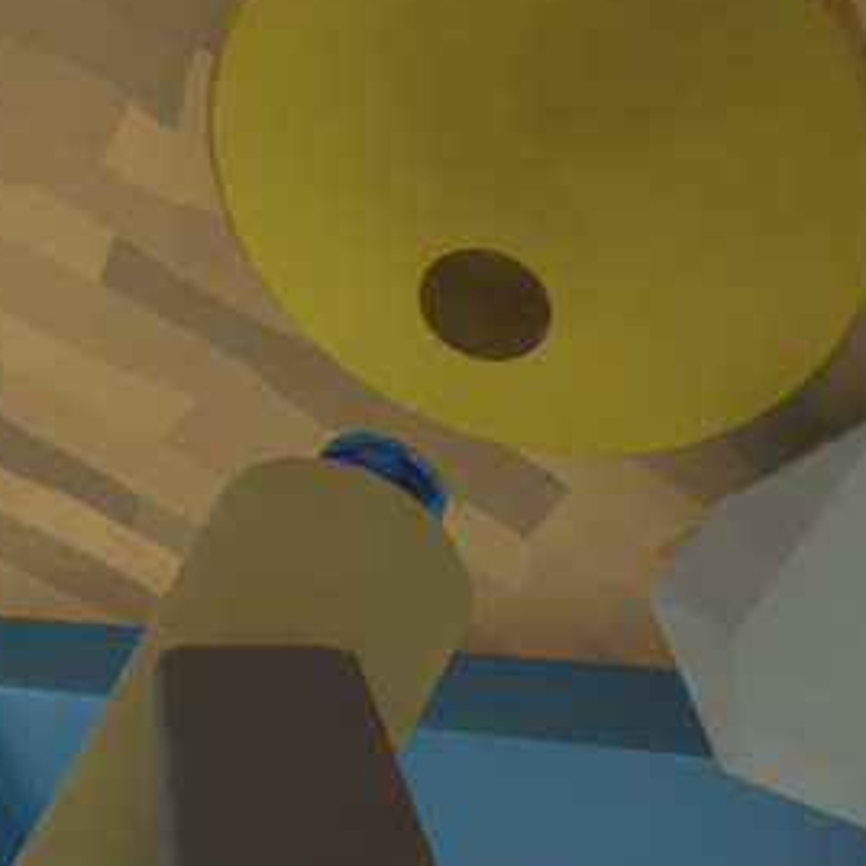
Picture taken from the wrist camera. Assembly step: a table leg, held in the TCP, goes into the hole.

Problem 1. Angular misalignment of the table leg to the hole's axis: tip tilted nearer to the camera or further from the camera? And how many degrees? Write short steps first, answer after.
If it were straight, the table leg would be seen about 45° from end-on
It's seen about 45° from end-on
Its rear end leans 45 - 45 = 0°
Answer: 0 degrees
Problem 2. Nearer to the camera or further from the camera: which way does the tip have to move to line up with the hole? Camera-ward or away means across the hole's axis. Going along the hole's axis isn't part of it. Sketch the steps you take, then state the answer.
Tip at (381, 486), hole at (484, 306)
Gap along the axis ≈ 30.0 mm
Pushed straight in, it lands at (436, 325)
Its miss has a component of 34.2 px further from the camera
Scale that way ≈ 6.3 px/mm
Offset = 34.2 / 6.3 = 5.4 mm
Answer: nearer
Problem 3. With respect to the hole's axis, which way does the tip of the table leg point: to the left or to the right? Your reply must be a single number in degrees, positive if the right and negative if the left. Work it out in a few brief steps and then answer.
Tip at (381, 486)
20 mm back along its center line: (317, 607)
If it were straight, that would be at (333, 616)
The difference has a component of 18.0 px to the left
At about 9.68 px/mm, that's 18.0 / 9.68 = 1.9 mm
Its rear end leans asin(1.9 / 20) = 5° that way, so its tip points to the right
Answer: 5
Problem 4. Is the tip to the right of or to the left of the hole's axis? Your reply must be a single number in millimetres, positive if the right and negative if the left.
-4.9
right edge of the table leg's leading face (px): (440, 512)
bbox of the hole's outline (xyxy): [417, 249, 552, 361]
